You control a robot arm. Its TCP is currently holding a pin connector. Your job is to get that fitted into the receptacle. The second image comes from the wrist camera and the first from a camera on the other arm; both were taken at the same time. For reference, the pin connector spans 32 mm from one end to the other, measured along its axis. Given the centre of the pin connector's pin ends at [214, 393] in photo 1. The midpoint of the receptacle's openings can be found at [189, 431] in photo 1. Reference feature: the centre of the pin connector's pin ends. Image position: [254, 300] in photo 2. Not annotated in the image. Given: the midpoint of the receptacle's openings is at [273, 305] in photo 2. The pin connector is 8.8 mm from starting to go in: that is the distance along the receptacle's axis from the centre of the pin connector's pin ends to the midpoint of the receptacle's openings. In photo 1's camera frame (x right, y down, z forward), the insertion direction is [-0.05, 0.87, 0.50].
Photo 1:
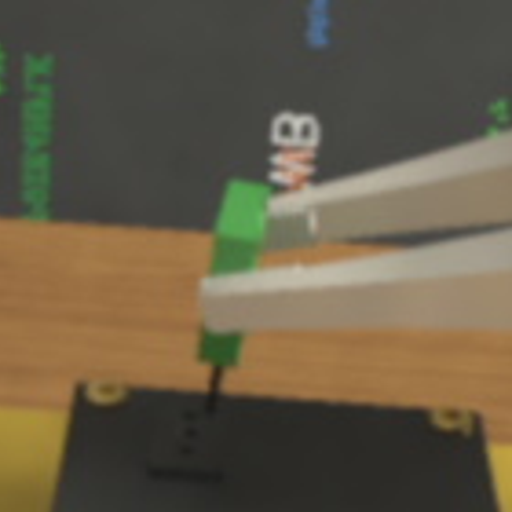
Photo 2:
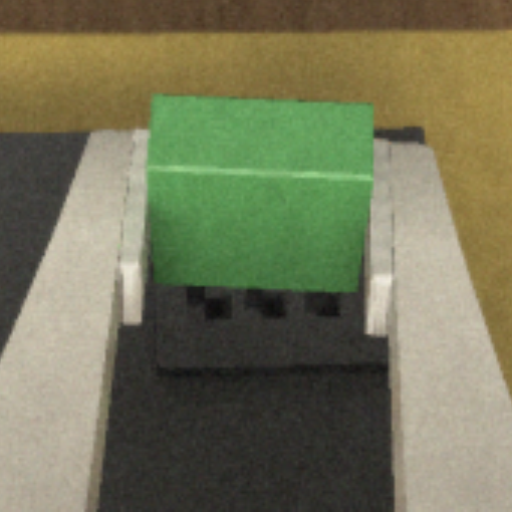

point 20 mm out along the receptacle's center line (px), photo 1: [197, 318]
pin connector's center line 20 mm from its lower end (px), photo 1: [231, 281]
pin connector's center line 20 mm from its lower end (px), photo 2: [258, 204]
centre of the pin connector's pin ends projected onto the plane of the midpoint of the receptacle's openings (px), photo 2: [246, 342]
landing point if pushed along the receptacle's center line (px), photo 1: [210, 442]
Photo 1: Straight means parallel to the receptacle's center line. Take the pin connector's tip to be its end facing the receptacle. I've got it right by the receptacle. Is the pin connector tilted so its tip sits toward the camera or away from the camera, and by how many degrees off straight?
Tip away from the camera, 4°
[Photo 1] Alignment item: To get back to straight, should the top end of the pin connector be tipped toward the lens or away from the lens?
The top end should be tipped 4° away from the lens.
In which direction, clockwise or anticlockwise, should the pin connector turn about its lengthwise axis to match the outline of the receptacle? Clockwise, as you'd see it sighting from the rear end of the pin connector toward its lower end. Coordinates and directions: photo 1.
anticlockwise
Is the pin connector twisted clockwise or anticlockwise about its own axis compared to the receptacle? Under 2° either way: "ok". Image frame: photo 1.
clockwise
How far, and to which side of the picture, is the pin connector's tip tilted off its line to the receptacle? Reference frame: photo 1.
3° to the left
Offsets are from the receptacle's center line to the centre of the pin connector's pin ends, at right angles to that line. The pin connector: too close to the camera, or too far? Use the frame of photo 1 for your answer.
Too close
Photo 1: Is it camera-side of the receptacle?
Yes.
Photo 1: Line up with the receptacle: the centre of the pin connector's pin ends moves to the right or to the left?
left
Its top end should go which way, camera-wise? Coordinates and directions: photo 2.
Away from the camera.
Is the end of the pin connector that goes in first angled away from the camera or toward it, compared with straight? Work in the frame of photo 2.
away
